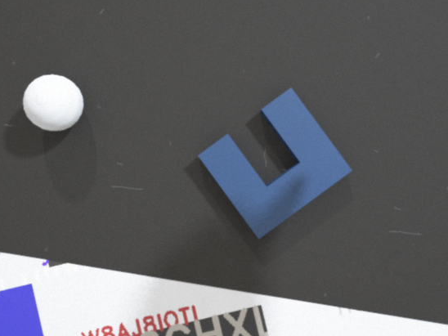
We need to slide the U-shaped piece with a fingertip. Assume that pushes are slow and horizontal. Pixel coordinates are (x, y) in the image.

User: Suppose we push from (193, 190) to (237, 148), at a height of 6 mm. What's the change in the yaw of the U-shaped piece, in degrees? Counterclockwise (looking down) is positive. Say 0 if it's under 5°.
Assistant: -24
